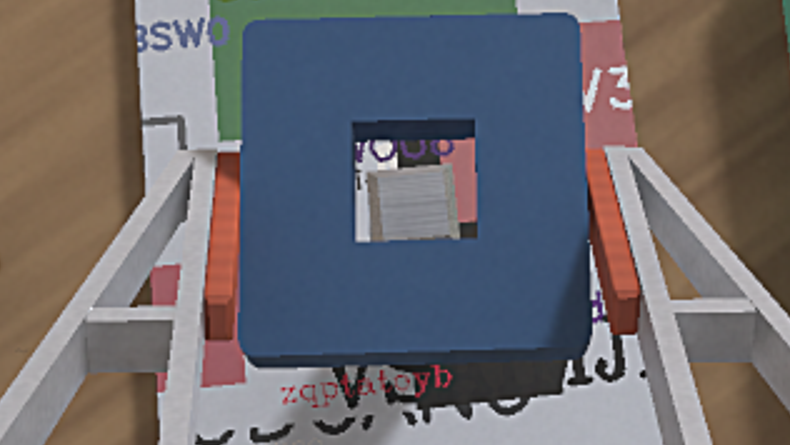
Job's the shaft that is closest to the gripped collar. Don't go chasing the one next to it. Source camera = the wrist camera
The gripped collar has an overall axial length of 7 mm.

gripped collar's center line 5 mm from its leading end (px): [414, 184]
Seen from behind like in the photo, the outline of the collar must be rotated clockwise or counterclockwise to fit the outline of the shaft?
counterclockwise
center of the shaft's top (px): [413, 206]
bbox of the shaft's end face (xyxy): [377, 171, 449, 241]
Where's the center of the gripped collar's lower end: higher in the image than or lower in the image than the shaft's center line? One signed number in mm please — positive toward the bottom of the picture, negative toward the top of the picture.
+6
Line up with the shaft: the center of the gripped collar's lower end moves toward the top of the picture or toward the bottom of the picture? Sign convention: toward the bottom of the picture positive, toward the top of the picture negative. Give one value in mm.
-6
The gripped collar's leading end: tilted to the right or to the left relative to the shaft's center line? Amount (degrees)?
right, 2°
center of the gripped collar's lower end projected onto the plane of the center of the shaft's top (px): [413, 258]
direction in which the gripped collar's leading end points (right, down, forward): [-0.03, 0.33, 0.95]
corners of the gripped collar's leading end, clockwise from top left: [250, 43], [576, 36], [589, 360], [246, 370]
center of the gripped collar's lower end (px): [416, 198]
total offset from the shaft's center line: 6 mm
